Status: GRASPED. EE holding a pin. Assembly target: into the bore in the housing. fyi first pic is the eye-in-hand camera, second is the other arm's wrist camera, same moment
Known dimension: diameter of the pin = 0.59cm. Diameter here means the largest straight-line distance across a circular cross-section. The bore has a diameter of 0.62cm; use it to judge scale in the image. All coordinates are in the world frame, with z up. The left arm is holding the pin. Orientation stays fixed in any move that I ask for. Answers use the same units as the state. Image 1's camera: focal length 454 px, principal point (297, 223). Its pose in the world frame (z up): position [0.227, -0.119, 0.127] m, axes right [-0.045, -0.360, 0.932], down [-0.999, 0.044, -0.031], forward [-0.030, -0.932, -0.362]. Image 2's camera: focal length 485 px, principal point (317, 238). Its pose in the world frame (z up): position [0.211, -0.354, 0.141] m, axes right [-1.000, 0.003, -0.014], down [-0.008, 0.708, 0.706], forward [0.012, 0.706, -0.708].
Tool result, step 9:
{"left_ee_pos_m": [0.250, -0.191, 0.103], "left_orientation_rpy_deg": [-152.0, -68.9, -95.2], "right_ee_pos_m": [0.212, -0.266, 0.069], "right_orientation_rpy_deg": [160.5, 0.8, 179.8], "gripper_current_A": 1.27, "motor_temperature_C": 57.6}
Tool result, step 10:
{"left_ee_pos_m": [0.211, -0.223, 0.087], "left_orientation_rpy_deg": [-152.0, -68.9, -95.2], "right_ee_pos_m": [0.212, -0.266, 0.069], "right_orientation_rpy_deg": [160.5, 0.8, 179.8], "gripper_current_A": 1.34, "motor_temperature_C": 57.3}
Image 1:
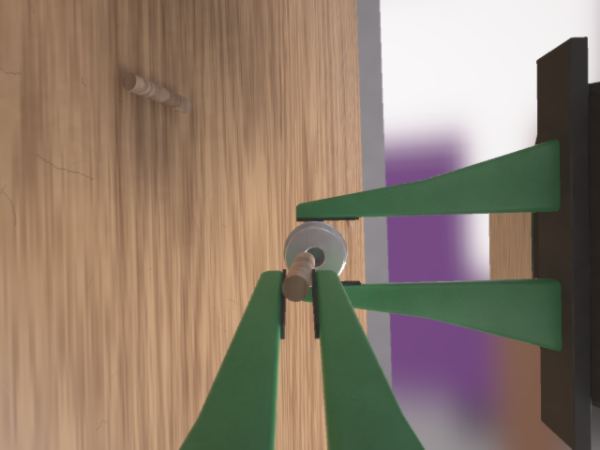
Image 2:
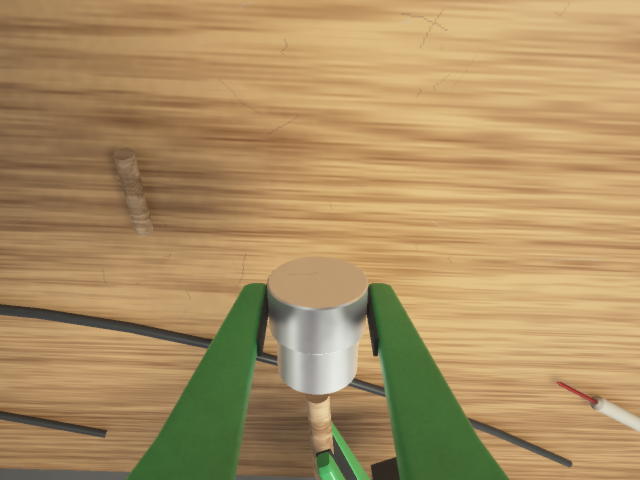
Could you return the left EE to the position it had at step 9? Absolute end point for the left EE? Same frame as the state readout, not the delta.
[0.250, -0.191, 0.103]
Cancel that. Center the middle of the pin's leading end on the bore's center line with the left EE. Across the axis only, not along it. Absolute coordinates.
[0.211, -0.224, 0.090]
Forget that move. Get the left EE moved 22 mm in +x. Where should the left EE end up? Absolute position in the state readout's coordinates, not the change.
[0.233, -0.223, 0.087]
